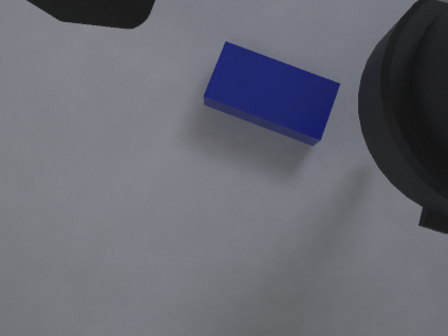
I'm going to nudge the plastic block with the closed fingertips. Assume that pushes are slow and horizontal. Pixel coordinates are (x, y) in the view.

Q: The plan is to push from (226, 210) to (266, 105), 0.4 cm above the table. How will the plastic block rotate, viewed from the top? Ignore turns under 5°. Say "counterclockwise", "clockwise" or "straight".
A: straight
